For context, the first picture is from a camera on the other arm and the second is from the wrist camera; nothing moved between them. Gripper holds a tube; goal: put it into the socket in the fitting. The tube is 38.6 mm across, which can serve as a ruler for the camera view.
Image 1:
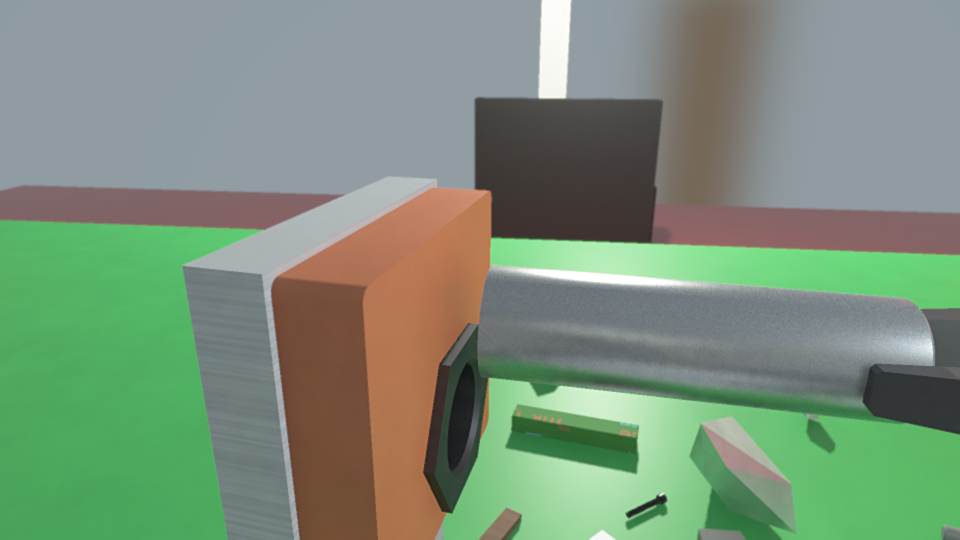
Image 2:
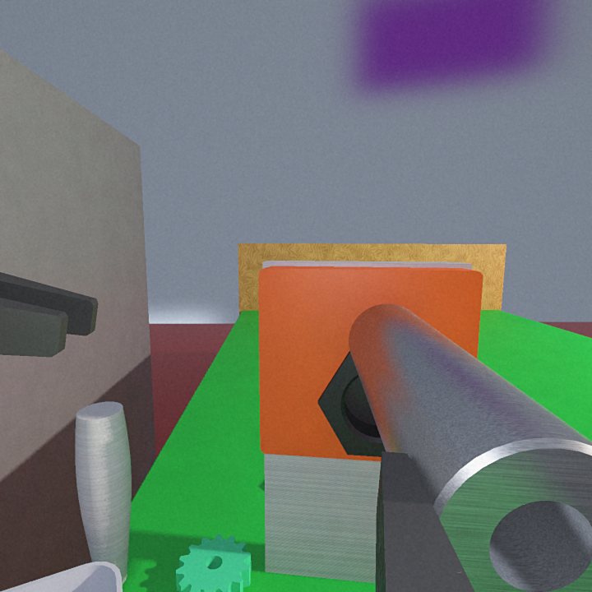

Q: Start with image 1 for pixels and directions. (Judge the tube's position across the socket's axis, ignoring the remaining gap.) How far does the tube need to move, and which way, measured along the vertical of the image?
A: 34 mm toward the bottom
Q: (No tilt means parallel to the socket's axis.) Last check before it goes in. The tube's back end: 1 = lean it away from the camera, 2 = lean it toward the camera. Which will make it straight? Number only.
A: 2
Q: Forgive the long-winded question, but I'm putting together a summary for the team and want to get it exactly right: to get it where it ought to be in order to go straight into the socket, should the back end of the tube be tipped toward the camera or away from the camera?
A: Toward
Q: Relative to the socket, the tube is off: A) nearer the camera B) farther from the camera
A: A
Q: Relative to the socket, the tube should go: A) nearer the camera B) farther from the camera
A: B
